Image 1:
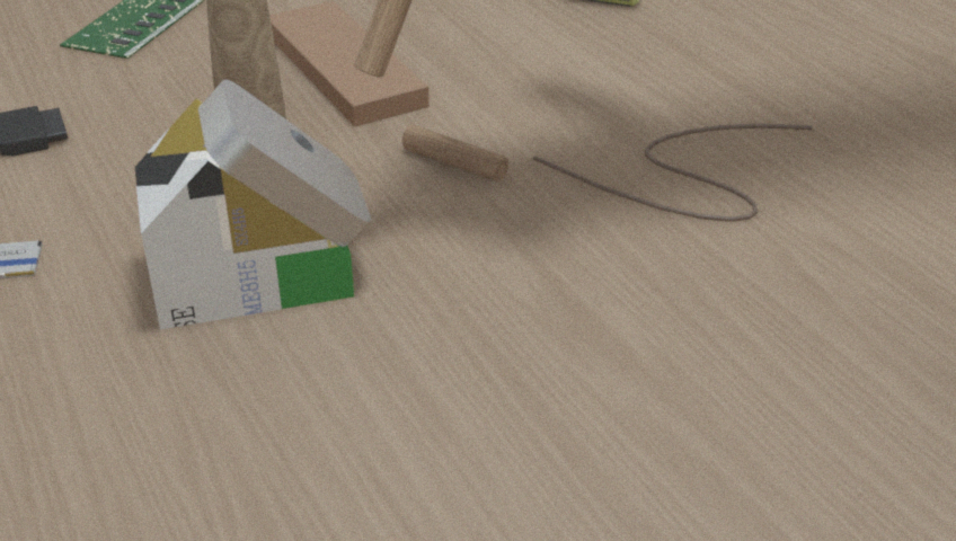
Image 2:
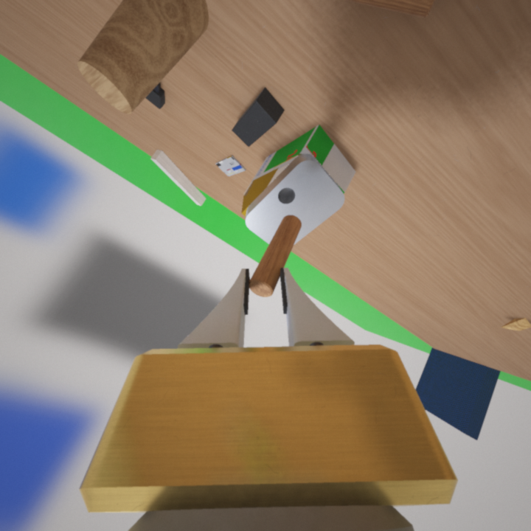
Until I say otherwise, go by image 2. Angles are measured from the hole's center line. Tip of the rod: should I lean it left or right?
Left.
